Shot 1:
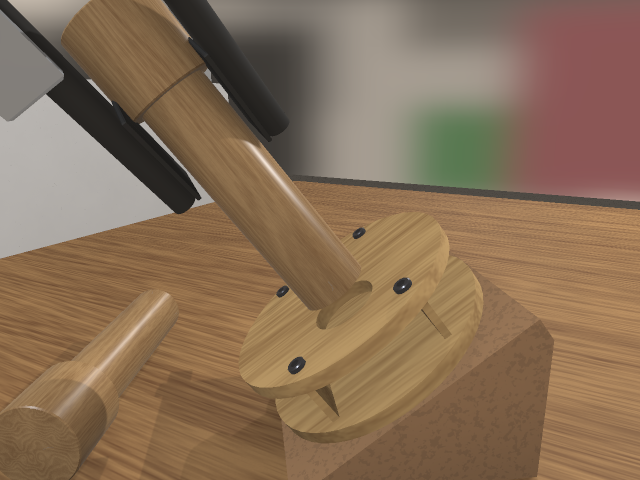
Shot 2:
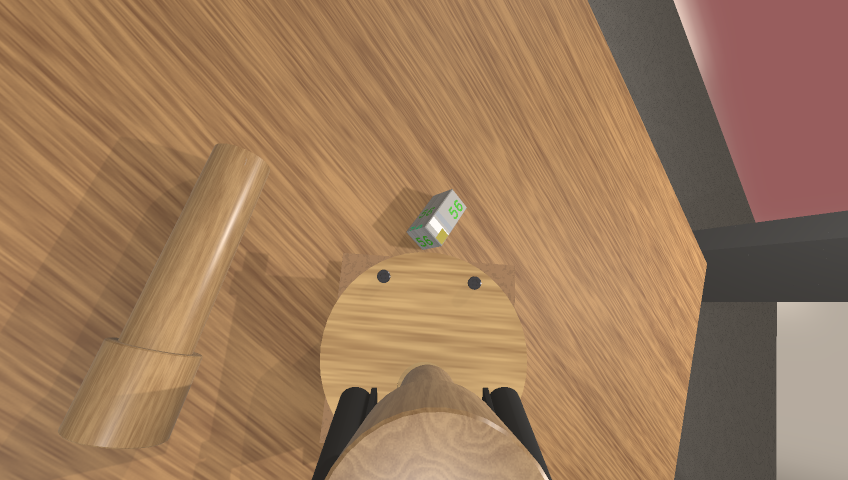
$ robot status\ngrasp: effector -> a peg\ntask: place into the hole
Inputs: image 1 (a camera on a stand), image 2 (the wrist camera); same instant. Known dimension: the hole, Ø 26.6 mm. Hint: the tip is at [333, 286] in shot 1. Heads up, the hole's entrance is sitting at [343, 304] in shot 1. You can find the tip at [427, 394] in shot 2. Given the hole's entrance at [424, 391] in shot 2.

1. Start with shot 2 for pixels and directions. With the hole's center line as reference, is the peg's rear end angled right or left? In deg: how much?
Left, 1 deg
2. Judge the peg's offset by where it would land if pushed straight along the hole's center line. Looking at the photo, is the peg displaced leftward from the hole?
No
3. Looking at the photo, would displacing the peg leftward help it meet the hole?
Yes
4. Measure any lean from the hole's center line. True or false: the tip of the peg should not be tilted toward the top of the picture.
False
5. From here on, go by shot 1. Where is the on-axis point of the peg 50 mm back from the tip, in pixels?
[248, 185]
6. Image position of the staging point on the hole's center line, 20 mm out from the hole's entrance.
[312, 266]
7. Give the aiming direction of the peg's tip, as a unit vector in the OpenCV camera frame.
[0.61, 0.74, 0.26]
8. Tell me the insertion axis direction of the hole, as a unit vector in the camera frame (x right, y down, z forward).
[0.60, 0.75, 0.29]
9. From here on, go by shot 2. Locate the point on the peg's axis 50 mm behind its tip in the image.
[429, 420]
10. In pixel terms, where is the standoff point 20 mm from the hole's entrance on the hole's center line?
[425, 400]
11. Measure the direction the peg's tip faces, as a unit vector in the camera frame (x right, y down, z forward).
[0.00, 0.26, 0.97]
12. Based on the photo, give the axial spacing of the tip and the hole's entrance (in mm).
8 mm
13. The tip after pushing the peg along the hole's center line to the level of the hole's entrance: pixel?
[427, 390]
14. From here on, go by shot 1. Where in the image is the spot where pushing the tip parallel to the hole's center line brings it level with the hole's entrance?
[346, 301]
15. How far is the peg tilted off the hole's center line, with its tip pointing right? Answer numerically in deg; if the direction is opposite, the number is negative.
+1
